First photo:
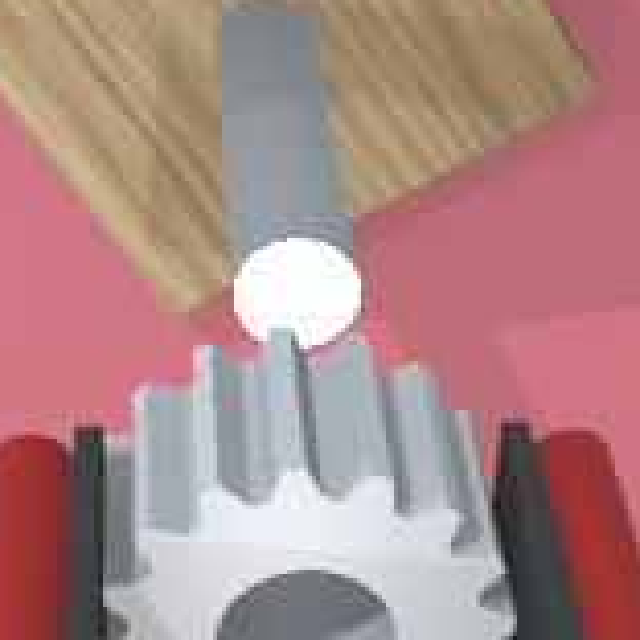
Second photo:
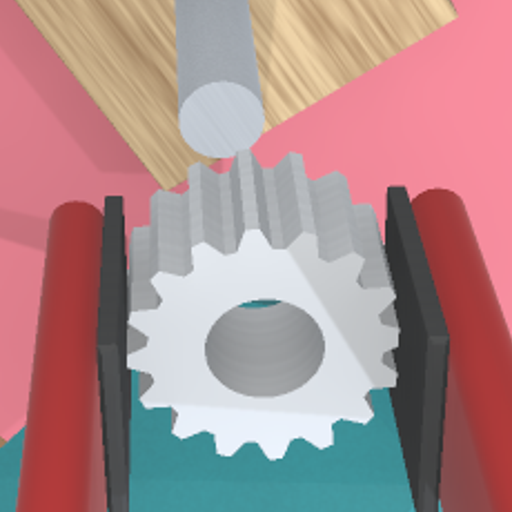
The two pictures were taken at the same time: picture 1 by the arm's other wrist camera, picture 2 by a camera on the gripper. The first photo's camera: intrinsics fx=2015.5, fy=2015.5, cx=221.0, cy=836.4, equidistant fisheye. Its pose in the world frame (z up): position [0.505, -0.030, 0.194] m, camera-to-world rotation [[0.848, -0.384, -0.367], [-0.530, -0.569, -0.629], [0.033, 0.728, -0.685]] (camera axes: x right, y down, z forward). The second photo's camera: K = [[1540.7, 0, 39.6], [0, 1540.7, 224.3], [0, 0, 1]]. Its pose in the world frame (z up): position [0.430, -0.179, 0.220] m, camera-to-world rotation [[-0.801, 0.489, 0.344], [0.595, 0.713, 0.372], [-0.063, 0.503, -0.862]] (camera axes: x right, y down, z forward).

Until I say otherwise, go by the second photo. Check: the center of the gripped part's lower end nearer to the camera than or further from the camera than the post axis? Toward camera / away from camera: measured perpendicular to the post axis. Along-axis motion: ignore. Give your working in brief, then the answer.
The second photo: leading end at (255, 262), post at (221, 120)
The first photo: leading end at (290, 489), post at (297, 294)
Let g be the gap along the axis, d the offset away from the second photo's camera, and s the offset to the right in the second photo
s ≈ 2.1 mm
In the second photo it looks 14.8 mm out along the axis: 0.45 g + 0.9 d - 0.01 s = 14.8
In the first photo it looks 13.0 mm out along the axis: 0.52 g - 0.85 d - 0.05 s = 13.0
Solving: g = 28.7 mm, d = 2.1 mm
So: Further
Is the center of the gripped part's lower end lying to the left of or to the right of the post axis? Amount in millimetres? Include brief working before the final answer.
Leading end at (255, 262), post at (221, 120)
Gap along the axis ≈ 28.8 mm
Pushed straight on, it lands at (241, 135)
Its miss has a component of 18.2 px to the right
Scale that way ≈ 8.53 px/mm
Offset = 18.2 / 8.53 = 2.1 mm
So: 2.1 mm right
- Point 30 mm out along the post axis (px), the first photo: (325, 524)
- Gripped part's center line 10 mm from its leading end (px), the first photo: (300, 583)
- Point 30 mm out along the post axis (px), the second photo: (232, 252)
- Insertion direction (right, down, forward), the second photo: [0.06, -0.50, 0.86]
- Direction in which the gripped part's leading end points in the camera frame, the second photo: [0.06, -0.50, 0.86]
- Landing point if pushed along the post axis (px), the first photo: (268, 272)
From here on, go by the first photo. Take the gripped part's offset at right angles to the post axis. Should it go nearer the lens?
No
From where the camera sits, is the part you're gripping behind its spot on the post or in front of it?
In front
